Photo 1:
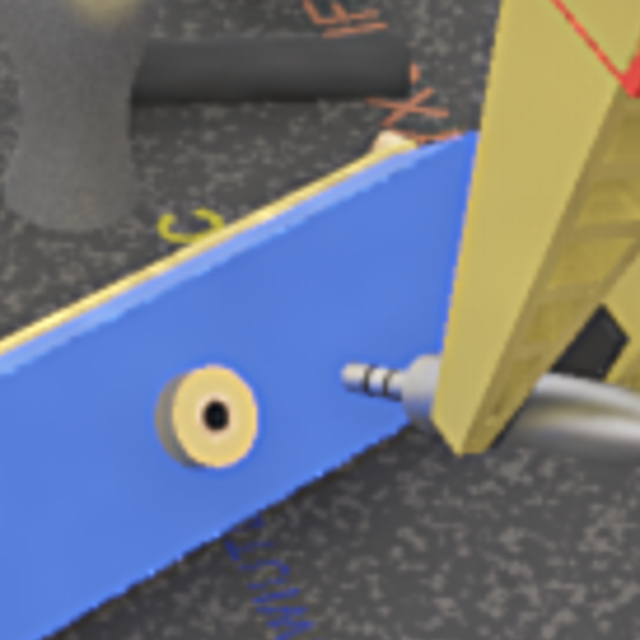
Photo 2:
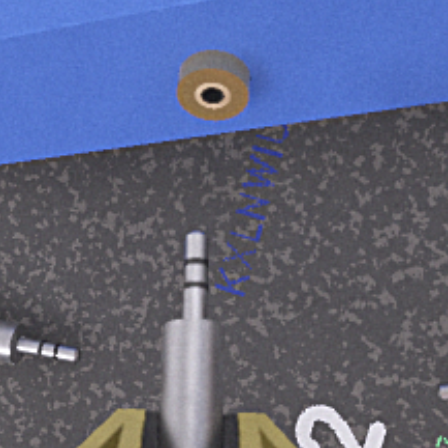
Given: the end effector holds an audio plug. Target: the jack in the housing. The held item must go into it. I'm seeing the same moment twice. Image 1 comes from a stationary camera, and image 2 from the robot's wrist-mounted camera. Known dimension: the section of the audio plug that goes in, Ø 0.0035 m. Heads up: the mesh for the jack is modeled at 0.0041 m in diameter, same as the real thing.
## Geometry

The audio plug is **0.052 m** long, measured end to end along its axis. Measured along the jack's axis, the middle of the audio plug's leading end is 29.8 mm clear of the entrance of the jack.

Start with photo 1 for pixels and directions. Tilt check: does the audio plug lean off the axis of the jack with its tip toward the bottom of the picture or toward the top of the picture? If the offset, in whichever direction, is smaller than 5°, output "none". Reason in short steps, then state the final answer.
Tip at (351, 377)
30 mm back along its center line: (527, 409)
If it were straight, that would be at (510, 345)
The difference has a component of 66.2 px toward the bottom of the picture
At about 9.33 px/mm, that's 66.2 / 9.33 = 7.1 mm
Its back end leans asin(7.1 / 30) = 14° that way, so its tip points toward the top of the picture
So: up

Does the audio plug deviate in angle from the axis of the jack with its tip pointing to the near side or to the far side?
near side
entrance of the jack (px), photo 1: (215, 416)
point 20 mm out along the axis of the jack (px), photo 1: (306, 399)
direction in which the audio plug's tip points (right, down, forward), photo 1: [-0.63, -0.04, 0.77]
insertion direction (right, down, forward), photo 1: [-0.57, 0.19, 0.80]
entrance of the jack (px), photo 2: (212, 95)
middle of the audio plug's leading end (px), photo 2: (197, 234)
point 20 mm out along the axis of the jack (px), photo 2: (203, 188)
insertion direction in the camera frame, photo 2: [0.09, -0.81, 0.58]
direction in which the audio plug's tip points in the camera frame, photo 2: [0.03, -0.93, 0.37]
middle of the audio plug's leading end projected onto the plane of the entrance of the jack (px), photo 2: (212, 88)
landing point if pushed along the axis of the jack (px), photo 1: (213, 404)
